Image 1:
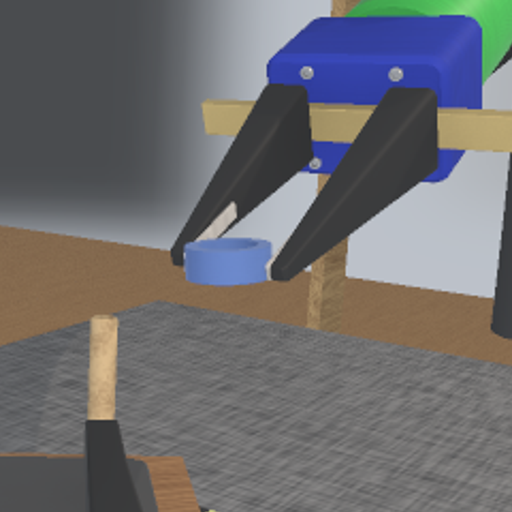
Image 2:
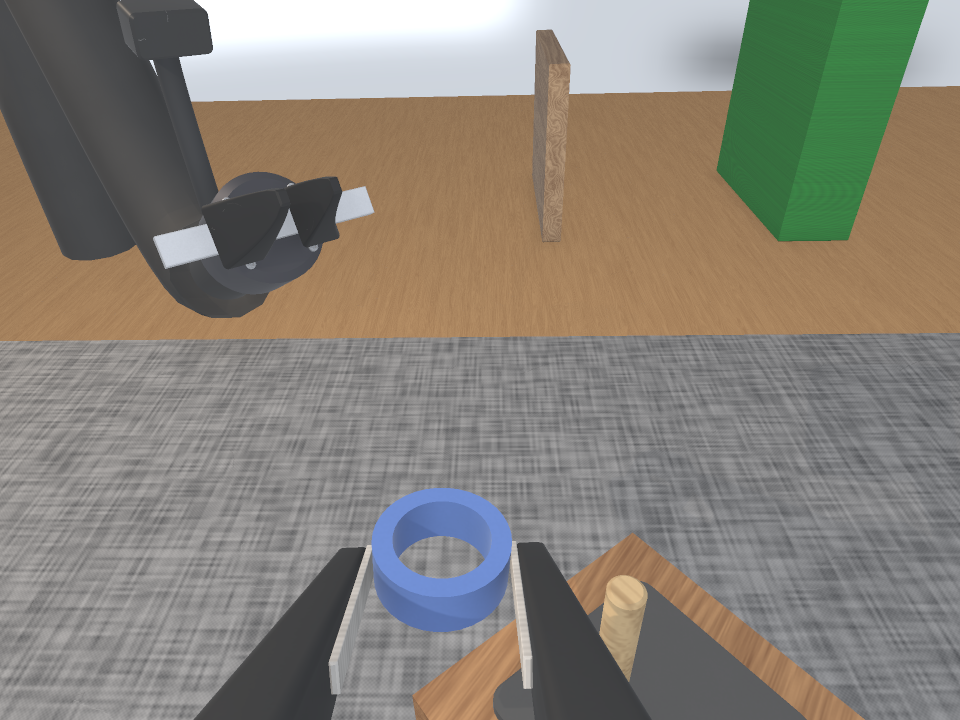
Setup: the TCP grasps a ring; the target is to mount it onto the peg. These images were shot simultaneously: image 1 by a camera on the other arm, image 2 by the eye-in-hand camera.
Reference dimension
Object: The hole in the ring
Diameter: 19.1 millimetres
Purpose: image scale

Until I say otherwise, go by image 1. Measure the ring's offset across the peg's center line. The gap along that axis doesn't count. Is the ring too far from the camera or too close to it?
Too close to the camera, by 14.0 mm.

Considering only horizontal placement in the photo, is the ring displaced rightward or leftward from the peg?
It's displaced rightward.

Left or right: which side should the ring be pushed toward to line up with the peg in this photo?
left

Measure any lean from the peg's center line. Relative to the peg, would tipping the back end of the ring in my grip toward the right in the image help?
Yes
